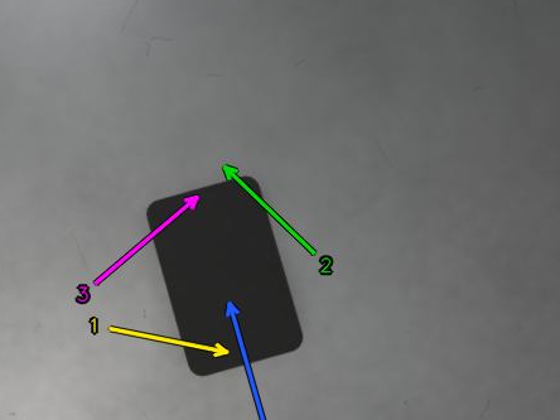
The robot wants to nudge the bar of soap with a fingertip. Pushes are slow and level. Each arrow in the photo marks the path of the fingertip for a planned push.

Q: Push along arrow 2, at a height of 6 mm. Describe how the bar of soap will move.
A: It slides, and turns counterclockwise by about 20° (seen from above).
